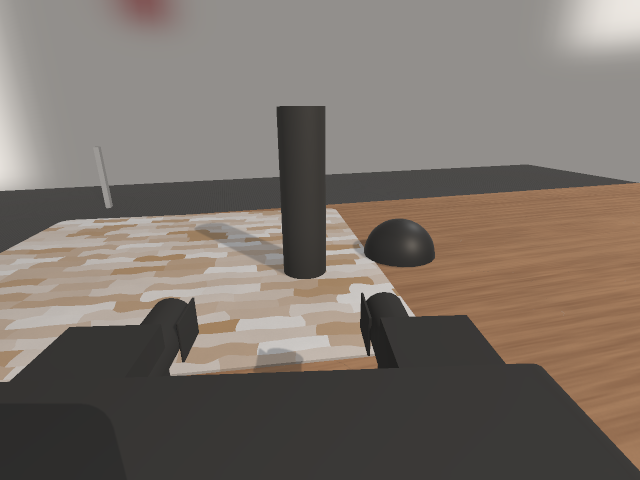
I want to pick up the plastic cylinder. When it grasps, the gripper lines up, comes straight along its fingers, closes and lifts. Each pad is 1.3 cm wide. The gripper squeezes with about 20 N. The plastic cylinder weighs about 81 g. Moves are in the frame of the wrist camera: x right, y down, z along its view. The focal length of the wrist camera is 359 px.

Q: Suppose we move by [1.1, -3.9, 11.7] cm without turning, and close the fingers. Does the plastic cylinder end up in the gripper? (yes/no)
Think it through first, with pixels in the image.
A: Open fingertips: [274, 219] and [357, 217]
Their height above the table: 4.5 cm
Way in: clear.
Between the pads: nothing. They close 0.2 cm short of it.
Answer: no

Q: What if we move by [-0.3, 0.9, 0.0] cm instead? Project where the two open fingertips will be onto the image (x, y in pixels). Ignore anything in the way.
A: [188, 340] and [352, 335]

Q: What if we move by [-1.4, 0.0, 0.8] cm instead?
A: [164, 310] and [318, 305]

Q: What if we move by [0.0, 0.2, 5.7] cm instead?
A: [236, 294] and [347, 291]
